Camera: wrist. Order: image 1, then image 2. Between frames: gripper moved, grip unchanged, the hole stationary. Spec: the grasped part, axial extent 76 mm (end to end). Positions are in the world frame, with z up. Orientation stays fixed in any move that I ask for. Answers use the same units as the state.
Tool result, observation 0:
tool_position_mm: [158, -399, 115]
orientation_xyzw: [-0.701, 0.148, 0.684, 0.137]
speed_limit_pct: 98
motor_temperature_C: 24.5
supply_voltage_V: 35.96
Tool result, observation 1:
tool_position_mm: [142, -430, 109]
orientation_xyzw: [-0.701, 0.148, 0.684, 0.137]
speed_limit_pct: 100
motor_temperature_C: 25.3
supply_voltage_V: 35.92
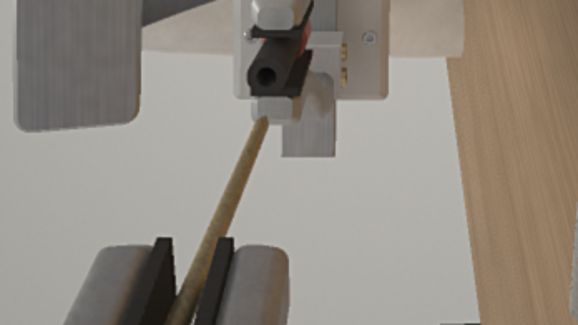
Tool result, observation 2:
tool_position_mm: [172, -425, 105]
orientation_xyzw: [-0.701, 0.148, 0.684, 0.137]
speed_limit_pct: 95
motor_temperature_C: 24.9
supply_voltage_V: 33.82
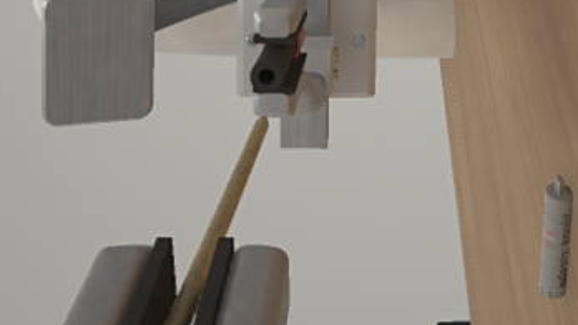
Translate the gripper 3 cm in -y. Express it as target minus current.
[0, -30, 0]

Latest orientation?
[-0.701, 0.148, 0.684, 0.137]
